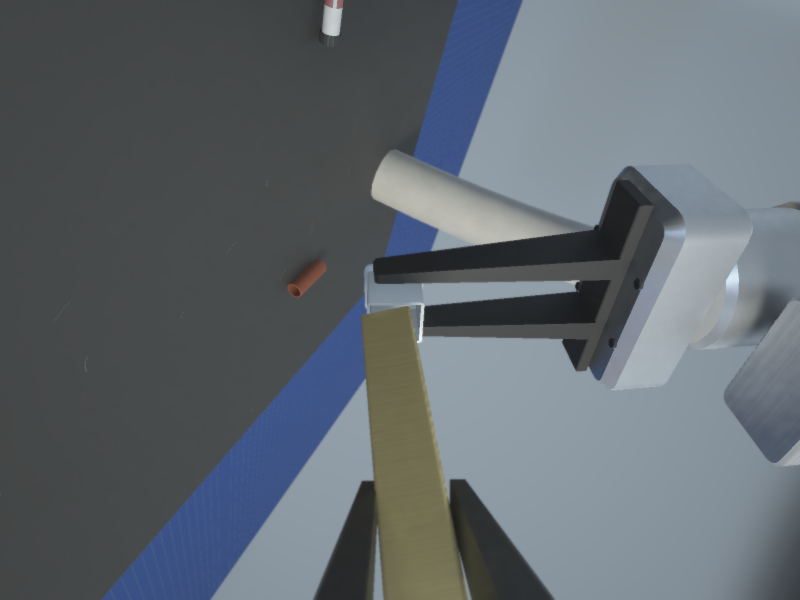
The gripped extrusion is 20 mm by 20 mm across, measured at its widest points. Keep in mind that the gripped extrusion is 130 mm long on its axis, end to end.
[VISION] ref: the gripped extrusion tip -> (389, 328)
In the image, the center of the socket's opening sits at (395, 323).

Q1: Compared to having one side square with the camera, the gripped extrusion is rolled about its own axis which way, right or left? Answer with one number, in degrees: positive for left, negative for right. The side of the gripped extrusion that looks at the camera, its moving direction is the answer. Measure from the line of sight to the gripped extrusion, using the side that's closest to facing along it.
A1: 4

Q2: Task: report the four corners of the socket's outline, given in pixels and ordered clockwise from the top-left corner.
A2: (370, 305), (421, 305), (418, 340), (370, 341)

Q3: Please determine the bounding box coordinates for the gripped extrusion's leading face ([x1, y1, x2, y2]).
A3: [360, 305, 416, 349]

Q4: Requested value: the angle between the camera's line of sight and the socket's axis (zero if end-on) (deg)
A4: 44 degrees

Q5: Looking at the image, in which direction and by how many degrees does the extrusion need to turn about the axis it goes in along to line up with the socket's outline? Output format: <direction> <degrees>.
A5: clockwise 11

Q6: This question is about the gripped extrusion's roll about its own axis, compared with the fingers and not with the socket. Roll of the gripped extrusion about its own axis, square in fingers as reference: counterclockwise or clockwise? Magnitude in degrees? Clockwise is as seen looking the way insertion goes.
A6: Counterclockwise, 10 degrees

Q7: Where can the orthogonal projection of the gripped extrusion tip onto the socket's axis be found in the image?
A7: (395, 327)

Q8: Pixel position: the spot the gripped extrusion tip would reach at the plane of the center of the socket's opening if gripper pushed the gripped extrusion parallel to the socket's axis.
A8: (389, 324)

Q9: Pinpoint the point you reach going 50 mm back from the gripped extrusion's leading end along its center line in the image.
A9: (404, 431)

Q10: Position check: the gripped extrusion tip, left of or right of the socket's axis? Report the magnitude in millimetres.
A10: Left, 2.5 mm

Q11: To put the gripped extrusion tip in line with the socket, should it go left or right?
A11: Right

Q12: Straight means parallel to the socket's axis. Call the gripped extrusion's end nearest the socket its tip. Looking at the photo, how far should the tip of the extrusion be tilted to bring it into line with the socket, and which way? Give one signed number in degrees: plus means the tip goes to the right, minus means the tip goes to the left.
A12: 4°

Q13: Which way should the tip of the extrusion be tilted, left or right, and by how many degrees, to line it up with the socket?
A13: Right, 4 degrees

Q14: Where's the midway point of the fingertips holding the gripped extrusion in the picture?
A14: (413, 497)
